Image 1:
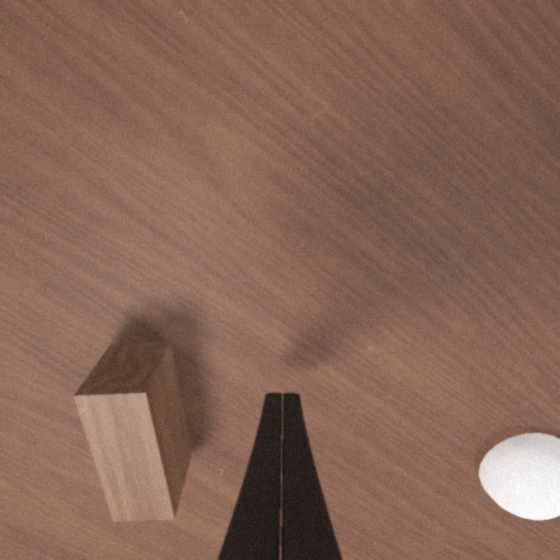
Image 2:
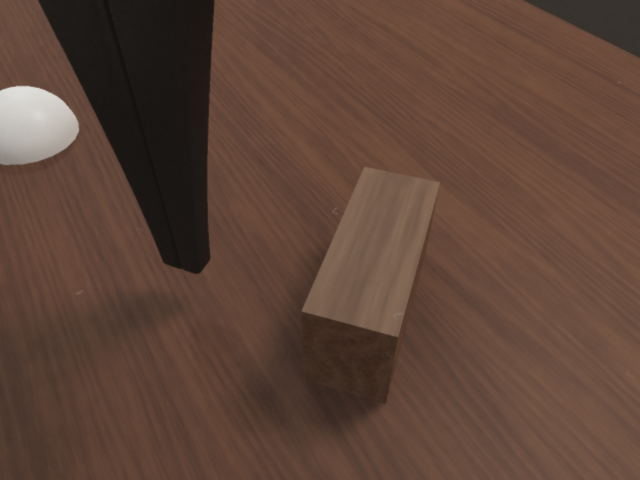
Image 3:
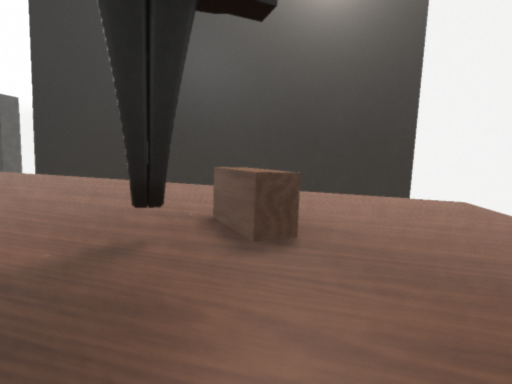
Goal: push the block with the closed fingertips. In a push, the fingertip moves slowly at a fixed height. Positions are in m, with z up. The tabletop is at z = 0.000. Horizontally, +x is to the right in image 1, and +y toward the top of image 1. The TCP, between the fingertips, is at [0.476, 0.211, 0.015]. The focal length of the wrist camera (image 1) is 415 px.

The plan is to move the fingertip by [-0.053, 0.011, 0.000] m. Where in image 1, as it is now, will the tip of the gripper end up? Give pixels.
[141, 374]

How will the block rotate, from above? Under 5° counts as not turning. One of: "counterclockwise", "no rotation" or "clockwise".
counterclockwise

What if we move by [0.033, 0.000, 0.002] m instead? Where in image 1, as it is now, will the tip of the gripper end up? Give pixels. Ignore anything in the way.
[370, 403]

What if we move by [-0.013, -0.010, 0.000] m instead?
[250, 418]

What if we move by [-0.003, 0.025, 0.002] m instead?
[274, 346]

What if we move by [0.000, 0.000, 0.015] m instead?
[282, 426]

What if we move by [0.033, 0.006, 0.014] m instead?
[378, 413]

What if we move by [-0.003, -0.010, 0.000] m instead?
[273, 418]

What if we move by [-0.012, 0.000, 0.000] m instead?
[250, 398]
